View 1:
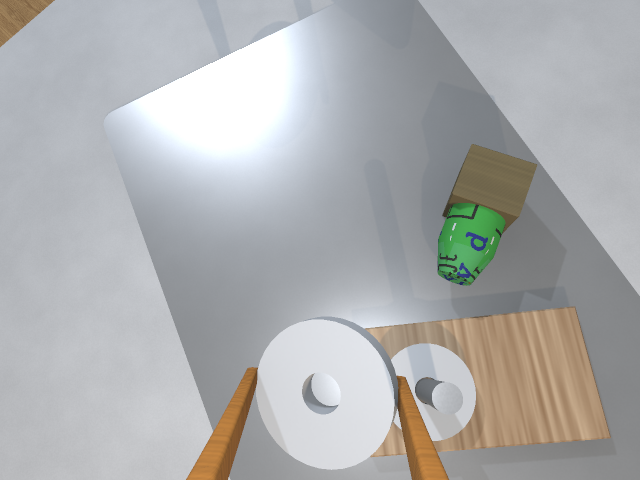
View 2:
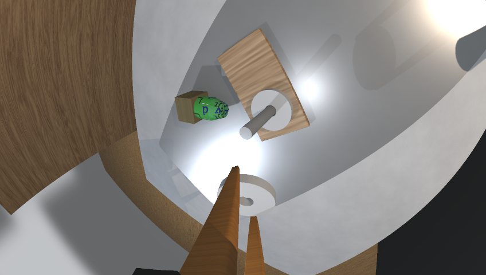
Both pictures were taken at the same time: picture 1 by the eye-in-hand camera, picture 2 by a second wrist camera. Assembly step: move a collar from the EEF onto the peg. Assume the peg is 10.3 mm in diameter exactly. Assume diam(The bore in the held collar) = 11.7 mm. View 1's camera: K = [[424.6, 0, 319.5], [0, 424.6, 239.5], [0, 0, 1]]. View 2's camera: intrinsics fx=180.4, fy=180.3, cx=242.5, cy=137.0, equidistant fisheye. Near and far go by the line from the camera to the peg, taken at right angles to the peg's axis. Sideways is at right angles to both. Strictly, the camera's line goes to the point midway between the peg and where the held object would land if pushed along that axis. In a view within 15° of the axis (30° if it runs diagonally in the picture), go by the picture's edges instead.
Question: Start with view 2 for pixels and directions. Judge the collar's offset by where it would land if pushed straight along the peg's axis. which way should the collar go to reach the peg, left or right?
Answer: left
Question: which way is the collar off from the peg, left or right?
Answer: right
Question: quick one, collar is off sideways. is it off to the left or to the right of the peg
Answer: to the right
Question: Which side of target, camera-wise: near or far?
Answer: Far.
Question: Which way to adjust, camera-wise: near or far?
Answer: Near.
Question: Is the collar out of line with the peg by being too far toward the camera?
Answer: No
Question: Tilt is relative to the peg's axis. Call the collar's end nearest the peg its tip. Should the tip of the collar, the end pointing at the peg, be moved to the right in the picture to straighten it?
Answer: Yes
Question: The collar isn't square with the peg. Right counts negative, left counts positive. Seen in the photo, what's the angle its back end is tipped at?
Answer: -18.2°
